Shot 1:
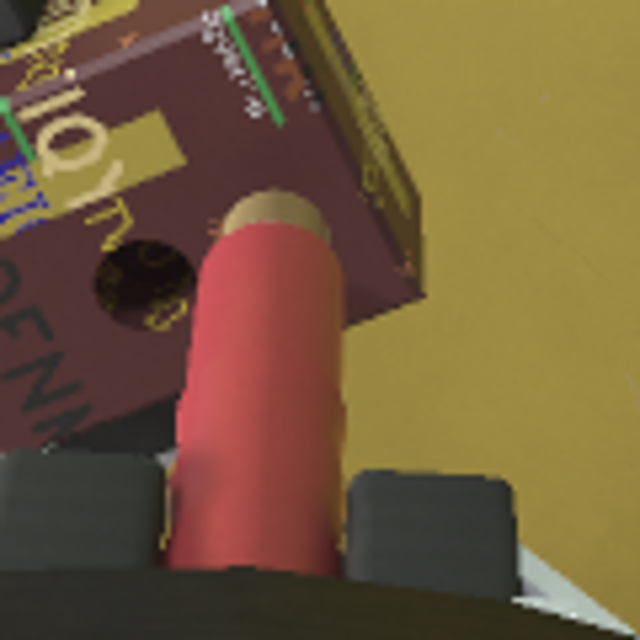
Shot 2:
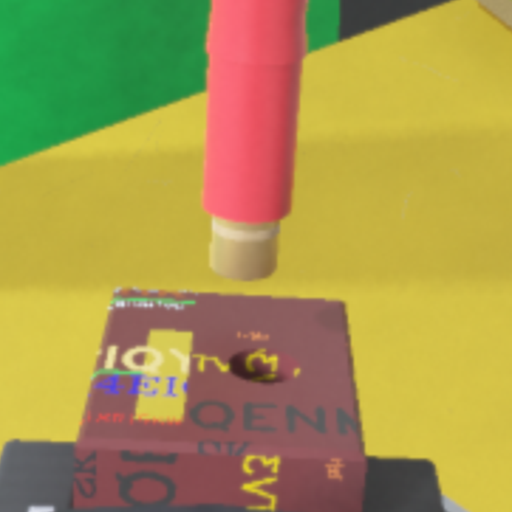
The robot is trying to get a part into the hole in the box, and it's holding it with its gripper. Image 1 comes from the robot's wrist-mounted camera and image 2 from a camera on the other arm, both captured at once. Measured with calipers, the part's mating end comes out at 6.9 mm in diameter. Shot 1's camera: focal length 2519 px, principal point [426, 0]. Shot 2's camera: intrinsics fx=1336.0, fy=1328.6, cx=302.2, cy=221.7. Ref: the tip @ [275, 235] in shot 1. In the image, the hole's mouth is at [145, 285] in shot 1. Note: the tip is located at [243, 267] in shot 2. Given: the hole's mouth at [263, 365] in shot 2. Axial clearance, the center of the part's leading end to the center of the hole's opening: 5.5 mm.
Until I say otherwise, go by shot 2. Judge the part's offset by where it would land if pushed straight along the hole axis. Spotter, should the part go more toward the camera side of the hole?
Yes
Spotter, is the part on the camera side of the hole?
No
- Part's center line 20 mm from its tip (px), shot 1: [264, 396]
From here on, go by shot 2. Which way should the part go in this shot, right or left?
It should go right.
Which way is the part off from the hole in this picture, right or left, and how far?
Left, 2.6 mm
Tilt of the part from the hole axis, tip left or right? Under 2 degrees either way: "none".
none
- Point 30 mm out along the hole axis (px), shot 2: [284, 67]
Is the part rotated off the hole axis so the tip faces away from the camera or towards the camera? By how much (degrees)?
0 degrees
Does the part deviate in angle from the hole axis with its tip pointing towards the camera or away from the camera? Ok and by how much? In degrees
0 degrees
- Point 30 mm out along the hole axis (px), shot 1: [103, 539]
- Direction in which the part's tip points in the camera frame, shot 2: [-0.07, 0.93, 0.37]
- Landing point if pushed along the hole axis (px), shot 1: [278, 197]
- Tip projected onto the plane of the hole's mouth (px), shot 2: [240, 315]
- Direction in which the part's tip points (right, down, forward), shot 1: [-0.02, -0.38, 0.93]
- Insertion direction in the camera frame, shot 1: [-0.02, -0.38, 0.93]
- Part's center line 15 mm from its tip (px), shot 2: [251, 129]
